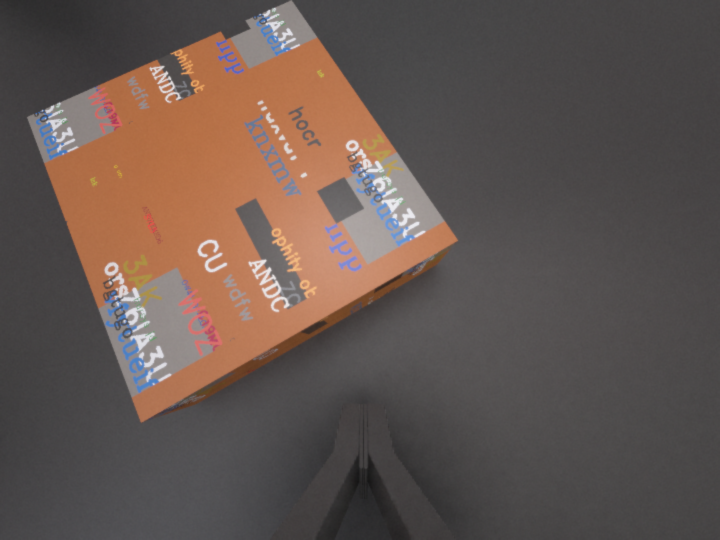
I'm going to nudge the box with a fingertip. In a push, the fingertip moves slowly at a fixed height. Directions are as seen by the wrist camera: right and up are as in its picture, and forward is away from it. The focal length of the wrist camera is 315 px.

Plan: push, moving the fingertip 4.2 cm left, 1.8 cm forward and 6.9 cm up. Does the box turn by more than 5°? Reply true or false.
false
